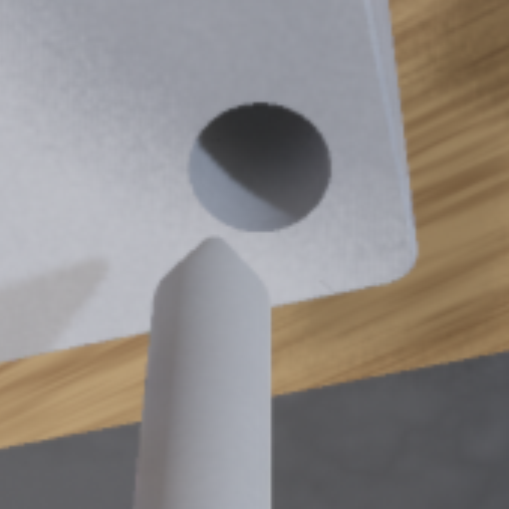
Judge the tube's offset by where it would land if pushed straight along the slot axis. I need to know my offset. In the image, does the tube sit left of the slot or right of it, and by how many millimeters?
Left of it, 3.4 mm
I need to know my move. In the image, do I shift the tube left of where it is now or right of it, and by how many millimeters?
Right of it, 3.4 mm
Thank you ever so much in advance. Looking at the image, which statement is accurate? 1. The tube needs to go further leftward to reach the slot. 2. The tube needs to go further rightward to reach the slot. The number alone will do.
2
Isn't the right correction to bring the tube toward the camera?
Yes
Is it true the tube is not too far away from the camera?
No
